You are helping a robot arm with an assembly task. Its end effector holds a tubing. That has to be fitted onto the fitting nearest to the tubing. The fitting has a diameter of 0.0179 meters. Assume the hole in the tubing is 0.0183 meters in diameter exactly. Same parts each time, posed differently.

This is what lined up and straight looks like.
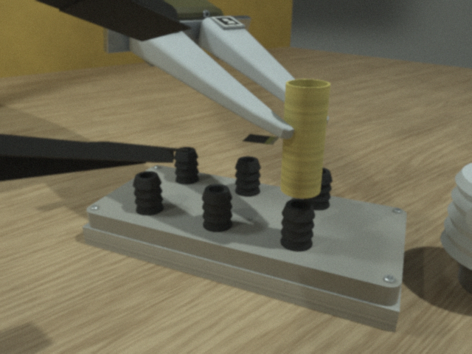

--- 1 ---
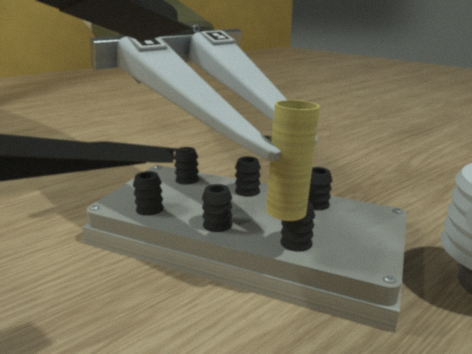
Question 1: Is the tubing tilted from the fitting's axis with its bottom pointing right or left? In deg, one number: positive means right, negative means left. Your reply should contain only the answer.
-2

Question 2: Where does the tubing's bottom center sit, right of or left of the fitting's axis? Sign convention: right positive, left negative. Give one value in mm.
-7

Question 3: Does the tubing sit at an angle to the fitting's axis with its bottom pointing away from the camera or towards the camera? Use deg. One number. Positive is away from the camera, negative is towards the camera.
-2

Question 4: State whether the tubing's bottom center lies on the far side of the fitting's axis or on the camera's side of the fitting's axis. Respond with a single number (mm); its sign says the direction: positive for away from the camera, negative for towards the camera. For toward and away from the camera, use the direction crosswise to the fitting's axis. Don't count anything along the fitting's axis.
-9

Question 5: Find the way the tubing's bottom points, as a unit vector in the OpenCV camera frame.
[-0.04, 0.92, 0.38]

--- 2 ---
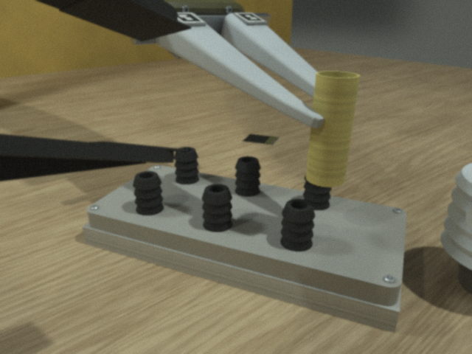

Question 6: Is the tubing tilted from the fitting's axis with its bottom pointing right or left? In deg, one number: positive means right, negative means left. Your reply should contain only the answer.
-1

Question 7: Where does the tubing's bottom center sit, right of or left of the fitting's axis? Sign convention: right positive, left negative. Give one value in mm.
12

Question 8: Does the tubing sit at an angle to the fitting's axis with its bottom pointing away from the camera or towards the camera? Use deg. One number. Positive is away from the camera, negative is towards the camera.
-1

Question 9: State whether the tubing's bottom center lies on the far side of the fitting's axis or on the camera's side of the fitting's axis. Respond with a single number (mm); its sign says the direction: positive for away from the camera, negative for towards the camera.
10

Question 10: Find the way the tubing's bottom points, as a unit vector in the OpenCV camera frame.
[-0.02, 0.92, 0.40]

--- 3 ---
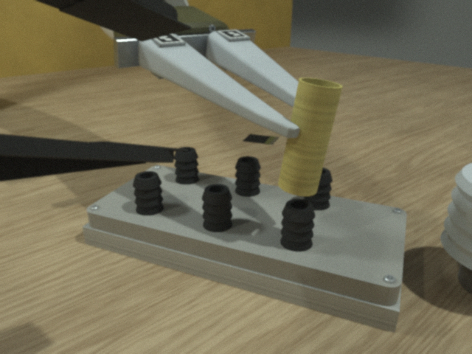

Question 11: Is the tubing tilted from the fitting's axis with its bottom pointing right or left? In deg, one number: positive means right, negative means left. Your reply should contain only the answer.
-8

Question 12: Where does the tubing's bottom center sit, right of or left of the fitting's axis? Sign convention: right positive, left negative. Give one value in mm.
-2

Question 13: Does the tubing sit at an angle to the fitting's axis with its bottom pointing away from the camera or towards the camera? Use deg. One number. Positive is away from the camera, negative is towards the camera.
-2

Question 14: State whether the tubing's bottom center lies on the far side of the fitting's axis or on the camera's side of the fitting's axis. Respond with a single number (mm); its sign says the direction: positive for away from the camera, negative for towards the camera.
1

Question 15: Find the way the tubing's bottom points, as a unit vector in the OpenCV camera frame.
[-0.13, 0.90, 0.41]

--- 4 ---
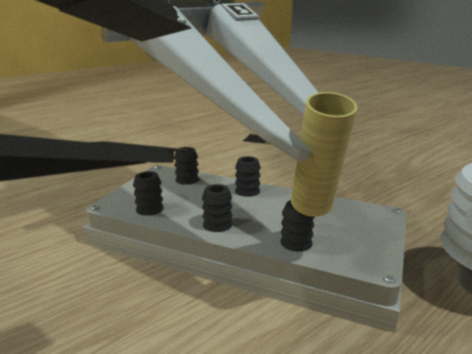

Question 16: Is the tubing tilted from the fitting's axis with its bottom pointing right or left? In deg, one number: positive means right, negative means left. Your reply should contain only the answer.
-5

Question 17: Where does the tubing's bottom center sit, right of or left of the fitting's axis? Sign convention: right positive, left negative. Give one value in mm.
6

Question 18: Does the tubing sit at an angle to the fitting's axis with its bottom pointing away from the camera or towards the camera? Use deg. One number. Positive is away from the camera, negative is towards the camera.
15

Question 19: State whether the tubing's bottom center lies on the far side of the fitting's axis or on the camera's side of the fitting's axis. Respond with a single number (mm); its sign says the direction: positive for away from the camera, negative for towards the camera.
-10

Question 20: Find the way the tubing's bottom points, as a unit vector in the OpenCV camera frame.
[-0.02, 0.77, 0.64]

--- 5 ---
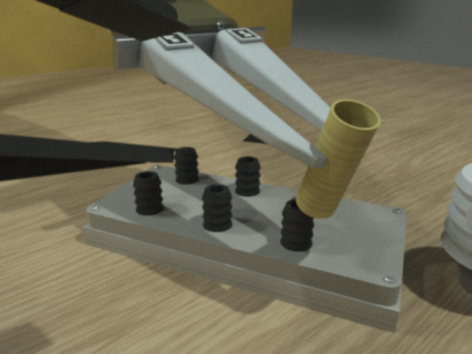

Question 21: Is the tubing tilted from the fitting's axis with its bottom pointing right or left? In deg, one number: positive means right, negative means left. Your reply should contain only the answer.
-13

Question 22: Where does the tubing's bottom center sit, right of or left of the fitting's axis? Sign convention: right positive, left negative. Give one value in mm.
8

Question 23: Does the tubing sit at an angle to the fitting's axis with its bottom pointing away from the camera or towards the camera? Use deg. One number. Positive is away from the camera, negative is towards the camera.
18

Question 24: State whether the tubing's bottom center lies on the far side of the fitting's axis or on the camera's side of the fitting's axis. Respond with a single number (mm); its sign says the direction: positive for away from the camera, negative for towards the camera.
-8

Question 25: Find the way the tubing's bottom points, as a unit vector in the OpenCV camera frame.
[-0.15, 0.71, 0.69]

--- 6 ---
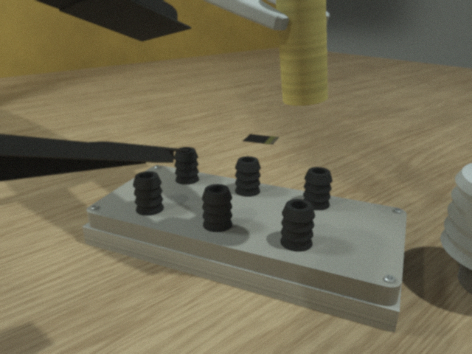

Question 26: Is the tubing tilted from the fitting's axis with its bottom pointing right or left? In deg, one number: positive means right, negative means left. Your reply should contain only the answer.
7

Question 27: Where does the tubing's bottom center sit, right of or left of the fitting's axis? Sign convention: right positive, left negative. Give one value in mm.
-1

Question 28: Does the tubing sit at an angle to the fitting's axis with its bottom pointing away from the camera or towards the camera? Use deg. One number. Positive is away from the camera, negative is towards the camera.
2

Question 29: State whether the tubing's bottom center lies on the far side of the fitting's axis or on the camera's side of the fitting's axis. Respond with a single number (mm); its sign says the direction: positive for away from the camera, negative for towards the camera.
-4

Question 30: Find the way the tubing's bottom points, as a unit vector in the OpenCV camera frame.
[0.12, 0.90, 0.43]

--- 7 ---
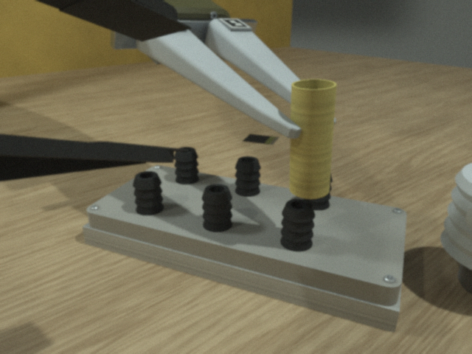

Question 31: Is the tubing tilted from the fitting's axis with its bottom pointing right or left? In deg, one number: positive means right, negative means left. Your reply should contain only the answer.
2

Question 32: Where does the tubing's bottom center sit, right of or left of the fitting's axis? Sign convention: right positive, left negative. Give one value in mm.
5

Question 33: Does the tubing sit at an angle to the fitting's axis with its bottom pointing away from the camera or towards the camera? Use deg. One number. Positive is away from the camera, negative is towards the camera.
2

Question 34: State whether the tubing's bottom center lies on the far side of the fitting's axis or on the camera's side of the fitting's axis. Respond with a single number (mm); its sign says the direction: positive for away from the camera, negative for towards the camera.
1

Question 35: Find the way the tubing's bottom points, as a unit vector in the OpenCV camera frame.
[0.04, 0.90, 0.44]
